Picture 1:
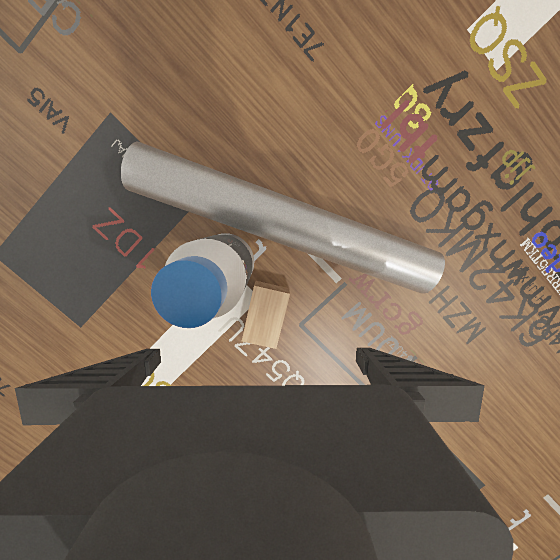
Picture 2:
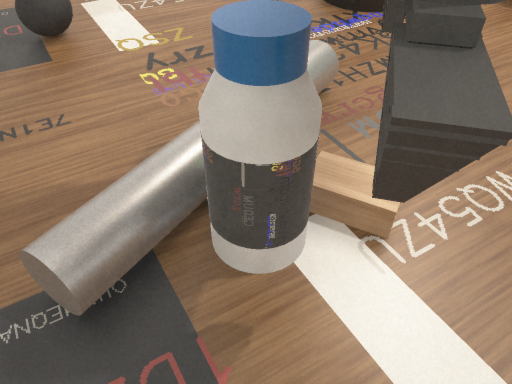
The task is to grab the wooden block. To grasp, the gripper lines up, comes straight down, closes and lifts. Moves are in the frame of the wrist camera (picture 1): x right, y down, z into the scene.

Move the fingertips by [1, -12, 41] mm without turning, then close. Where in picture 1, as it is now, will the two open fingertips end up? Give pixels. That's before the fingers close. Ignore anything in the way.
[187, 321] and [341, 321]

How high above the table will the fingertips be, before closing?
19 mm

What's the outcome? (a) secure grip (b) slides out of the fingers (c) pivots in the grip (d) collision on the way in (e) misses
e
